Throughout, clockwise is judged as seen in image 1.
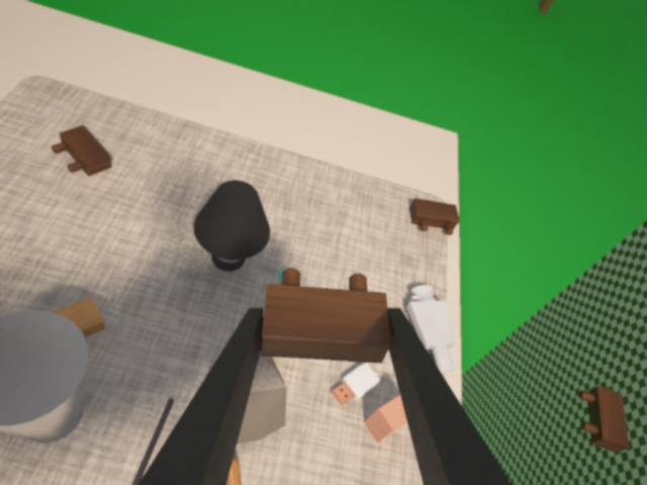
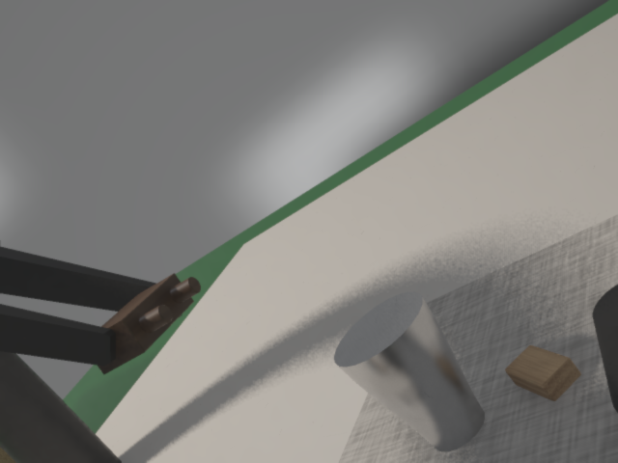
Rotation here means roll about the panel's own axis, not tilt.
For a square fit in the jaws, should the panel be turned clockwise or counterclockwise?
counterclockwise
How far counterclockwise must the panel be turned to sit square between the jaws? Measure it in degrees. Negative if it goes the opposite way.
8
